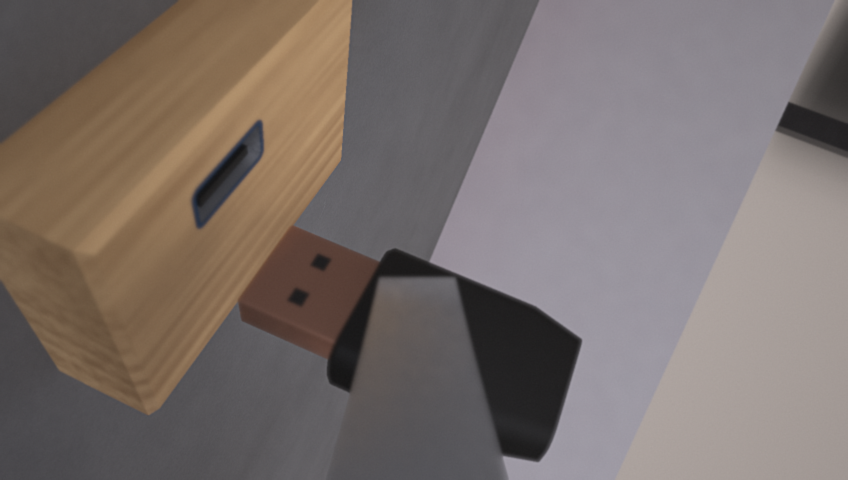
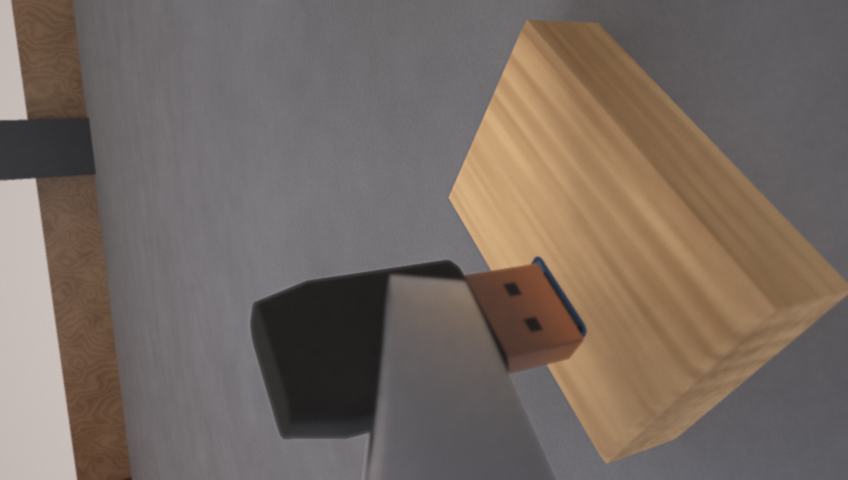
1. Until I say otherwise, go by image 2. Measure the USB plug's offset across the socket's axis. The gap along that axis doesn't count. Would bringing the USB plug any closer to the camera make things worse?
Yes
